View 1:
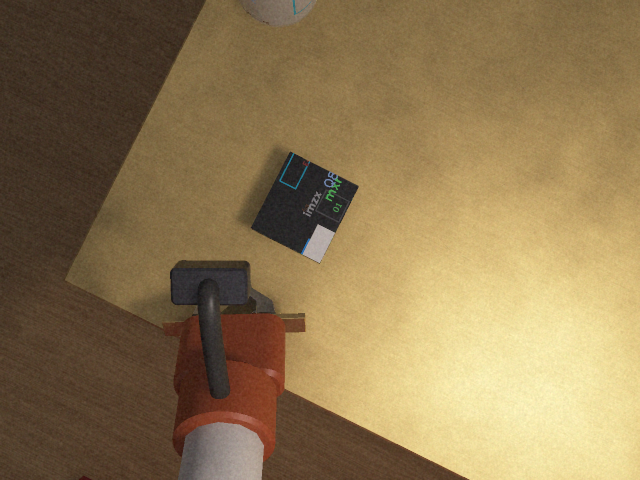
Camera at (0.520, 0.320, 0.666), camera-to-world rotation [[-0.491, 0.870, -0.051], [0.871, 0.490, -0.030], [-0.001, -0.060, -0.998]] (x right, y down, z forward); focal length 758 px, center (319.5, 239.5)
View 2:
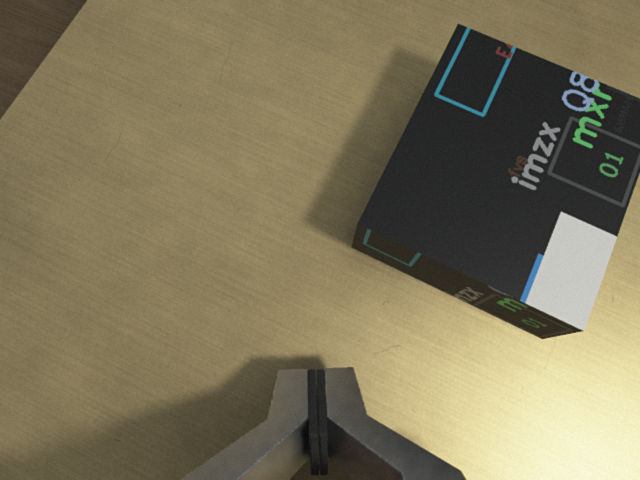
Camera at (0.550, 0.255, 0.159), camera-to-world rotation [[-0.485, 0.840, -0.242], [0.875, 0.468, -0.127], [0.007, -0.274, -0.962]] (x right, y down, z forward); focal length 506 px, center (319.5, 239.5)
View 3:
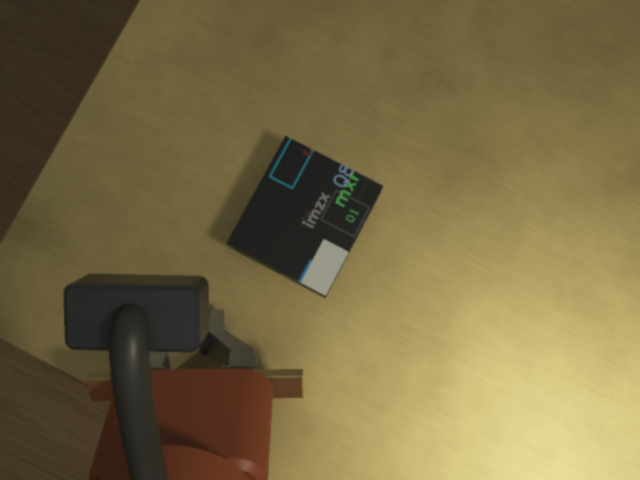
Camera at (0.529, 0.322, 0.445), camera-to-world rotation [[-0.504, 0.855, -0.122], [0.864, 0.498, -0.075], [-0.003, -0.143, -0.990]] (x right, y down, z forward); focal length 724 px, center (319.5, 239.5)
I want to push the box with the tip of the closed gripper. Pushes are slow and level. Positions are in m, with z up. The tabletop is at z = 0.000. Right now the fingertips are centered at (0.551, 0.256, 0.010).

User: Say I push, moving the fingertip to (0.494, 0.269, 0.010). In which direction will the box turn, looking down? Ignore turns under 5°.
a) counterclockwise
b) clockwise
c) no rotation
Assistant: c

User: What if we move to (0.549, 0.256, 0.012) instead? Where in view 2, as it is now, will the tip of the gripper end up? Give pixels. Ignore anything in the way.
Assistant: (320, 381)

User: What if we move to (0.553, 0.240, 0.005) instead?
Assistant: (266, 369)
